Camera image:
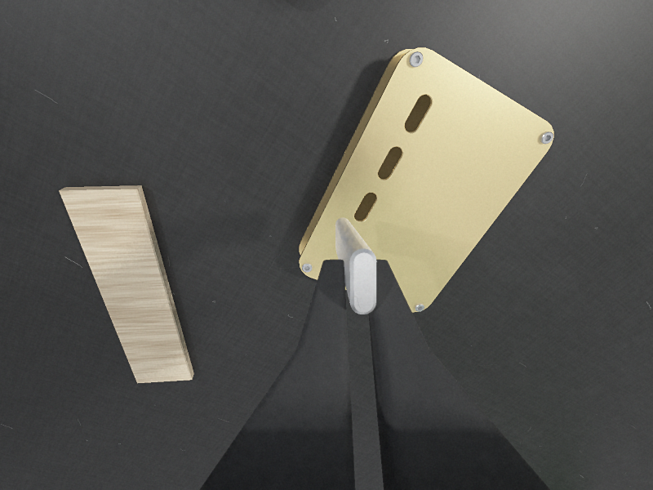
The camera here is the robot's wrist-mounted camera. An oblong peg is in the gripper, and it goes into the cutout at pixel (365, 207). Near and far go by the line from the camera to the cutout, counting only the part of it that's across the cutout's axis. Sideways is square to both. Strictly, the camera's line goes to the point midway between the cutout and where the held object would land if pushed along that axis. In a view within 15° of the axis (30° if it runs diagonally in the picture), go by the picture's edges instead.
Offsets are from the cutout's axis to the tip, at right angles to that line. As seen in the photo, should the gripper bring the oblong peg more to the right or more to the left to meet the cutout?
It should bring it more to the right.
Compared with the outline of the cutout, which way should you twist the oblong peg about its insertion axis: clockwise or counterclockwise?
Twist it clockwise.
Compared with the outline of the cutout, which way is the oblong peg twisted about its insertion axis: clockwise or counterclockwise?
It's twisted counterclockwise.
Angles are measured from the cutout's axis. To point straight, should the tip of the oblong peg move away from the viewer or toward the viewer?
toward
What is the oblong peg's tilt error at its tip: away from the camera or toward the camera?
The tip is off by 18° away from the camera.
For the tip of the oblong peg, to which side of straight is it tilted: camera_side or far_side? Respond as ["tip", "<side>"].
["tip", "far_side"]
